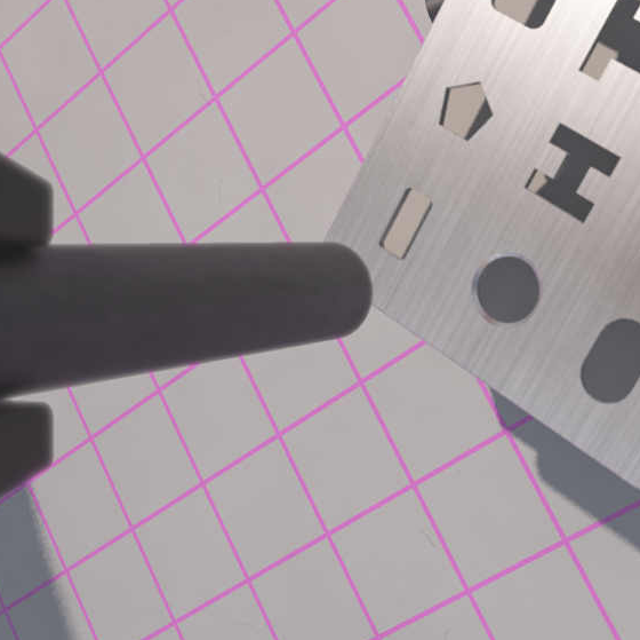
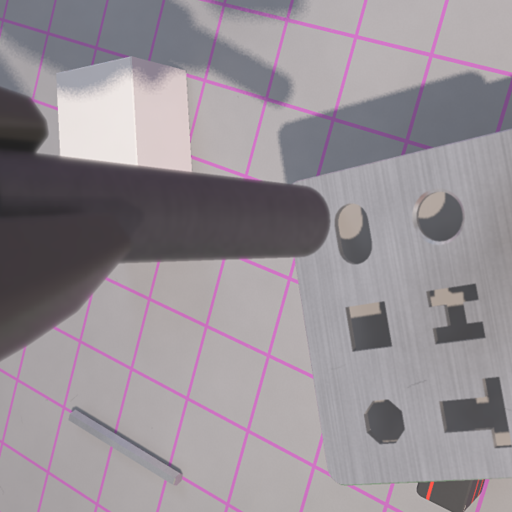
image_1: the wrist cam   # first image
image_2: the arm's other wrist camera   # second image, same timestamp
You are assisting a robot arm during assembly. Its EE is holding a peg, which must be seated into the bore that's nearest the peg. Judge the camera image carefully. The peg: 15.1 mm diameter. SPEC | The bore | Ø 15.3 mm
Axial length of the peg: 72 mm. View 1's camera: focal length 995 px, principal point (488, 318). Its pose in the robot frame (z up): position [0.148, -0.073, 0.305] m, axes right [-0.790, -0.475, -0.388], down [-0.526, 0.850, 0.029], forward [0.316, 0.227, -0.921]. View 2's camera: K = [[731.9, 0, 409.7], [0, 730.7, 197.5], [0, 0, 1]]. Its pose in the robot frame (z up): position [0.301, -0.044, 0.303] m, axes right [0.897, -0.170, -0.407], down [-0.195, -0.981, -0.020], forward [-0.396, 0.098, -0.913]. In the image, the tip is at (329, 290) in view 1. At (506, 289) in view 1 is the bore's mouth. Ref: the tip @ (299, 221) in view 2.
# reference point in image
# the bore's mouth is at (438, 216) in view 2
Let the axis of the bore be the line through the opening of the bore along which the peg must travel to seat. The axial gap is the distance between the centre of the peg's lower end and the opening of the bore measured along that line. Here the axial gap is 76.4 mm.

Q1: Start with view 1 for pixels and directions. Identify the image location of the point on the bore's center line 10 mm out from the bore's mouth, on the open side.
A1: (489, 289)

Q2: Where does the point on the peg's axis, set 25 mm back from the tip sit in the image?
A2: (229, 300)

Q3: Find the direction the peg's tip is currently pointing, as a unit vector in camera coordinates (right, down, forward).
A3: [0.39, -0.08, 0.92]

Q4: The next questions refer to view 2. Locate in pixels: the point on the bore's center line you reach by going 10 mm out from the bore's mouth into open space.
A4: (425, 216)

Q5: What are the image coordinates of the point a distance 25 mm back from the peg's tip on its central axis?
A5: (220, 217)

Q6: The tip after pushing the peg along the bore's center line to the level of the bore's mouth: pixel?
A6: (435, 219)

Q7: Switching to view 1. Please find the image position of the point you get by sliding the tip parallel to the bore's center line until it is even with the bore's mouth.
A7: (510, 289)

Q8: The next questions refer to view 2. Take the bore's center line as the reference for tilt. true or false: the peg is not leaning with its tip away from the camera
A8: true

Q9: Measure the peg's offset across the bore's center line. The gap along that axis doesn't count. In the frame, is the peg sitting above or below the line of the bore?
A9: Below

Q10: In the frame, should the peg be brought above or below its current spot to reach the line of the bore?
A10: Above

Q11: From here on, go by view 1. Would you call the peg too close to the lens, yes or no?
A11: Yes

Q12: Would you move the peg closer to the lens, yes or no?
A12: No

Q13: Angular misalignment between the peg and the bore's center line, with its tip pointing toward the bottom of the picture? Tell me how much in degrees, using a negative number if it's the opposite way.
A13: -3

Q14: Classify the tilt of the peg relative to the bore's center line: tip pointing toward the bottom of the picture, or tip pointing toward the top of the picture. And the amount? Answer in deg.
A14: 3° up
